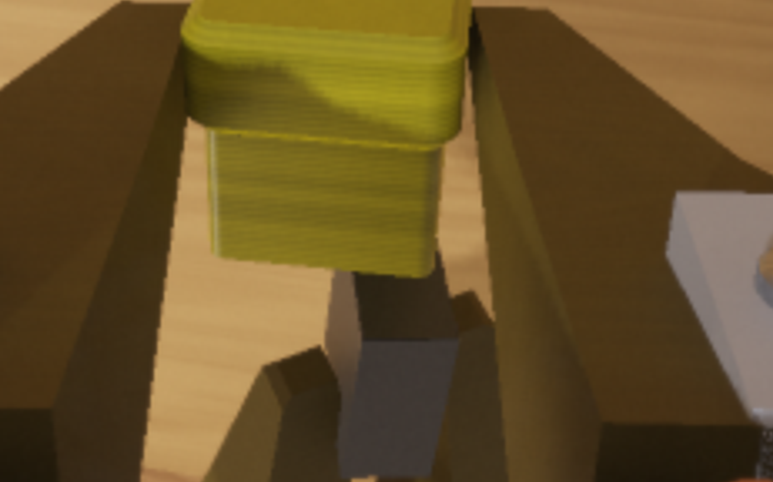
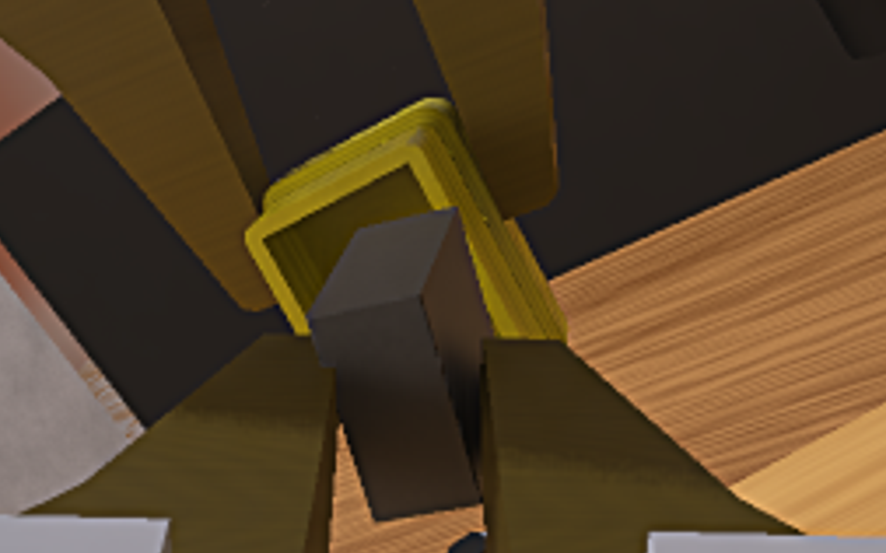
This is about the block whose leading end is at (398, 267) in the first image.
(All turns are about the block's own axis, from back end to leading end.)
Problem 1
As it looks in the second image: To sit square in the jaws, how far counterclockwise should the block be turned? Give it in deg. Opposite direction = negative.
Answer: -17
